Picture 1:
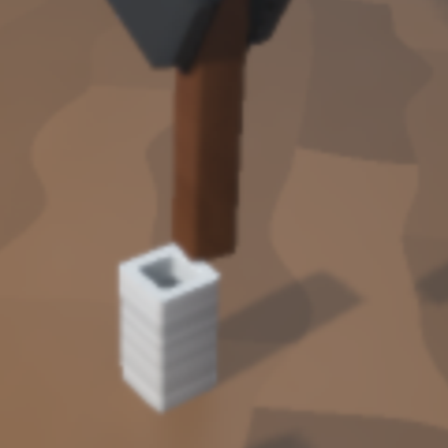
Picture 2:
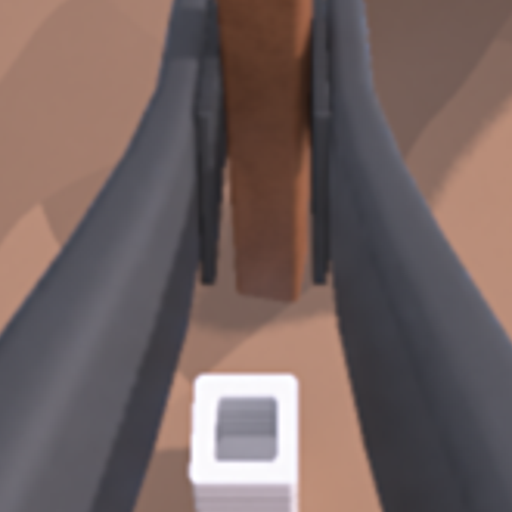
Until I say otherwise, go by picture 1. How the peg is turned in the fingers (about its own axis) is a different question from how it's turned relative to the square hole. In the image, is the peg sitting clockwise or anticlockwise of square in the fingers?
clockwise

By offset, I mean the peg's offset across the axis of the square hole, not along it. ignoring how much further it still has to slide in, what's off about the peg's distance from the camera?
it's too close

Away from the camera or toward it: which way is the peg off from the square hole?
toward

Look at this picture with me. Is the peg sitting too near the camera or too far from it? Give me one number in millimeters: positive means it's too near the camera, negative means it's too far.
+11.9 mm

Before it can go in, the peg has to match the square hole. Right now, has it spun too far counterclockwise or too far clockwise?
clockwise

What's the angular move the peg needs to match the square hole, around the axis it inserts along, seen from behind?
10 degrees counterclockwise

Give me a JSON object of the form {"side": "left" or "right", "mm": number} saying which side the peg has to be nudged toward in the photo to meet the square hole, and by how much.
{"side": "left", "mm": 5.0}
